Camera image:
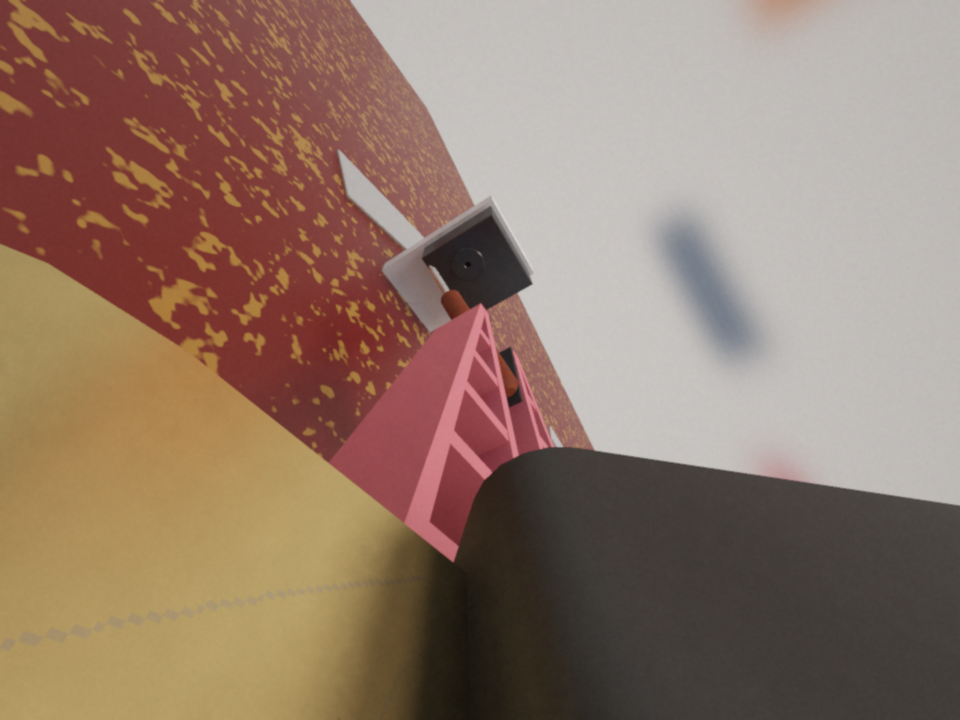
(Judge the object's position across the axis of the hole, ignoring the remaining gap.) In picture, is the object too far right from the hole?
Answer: No

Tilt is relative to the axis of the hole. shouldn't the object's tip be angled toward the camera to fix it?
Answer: no

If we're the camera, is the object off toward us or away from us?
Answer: toward us

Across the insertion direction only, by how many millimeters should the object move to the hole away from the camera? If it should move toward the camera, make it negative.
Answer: +19.2 mm

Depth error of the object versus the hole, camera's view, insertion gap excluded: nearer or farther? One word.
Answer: nearer

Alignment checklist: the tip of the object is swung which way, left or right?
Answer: left

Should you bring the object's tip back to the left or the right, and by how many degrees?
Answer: The right, 23°

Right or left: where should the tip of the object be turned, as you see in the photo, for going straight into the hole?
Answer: right
